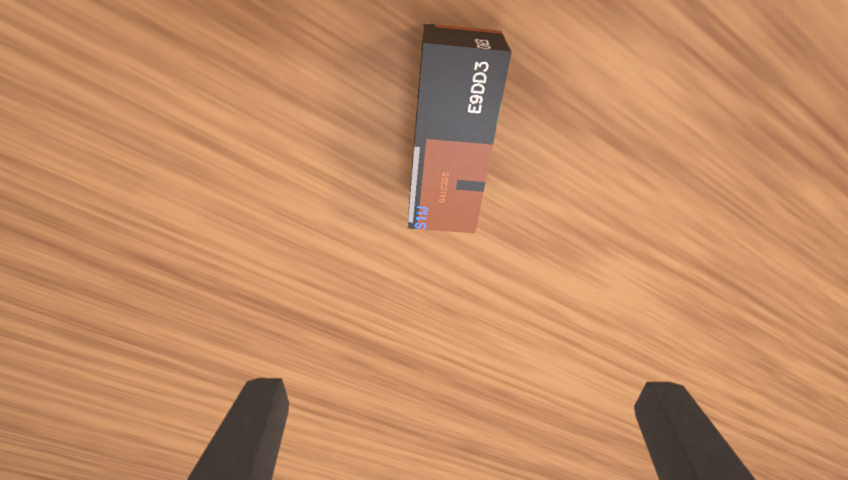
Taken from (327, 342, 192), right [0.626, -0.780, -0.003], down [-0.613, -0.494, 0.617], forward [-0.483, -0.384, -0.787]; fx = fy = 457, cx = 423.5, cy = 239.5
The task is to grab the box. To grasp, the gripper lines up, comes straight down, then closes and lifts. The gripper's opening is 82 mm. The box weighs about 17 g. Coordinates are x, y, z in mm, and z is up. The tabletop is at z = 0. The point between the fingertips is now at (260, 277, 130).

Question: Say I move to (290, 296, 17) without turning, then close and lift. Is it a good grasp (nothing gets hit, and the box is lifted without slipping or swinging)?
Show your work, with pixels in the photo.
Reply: Open fingertips: (350, 74) and (567, 76)
Their height above the table: 17 mm
Way in: clear.
The fingers overlap it by 11 mm from their tips.
Width at the pads: 30 mm
Once gripped, the pads press on it head-on.
Weight: about 17 g
Center of mass: (451, 136), 26 mm horizontally from the middle of where it's gripped
The pads can hold that.
Answer: Yes.
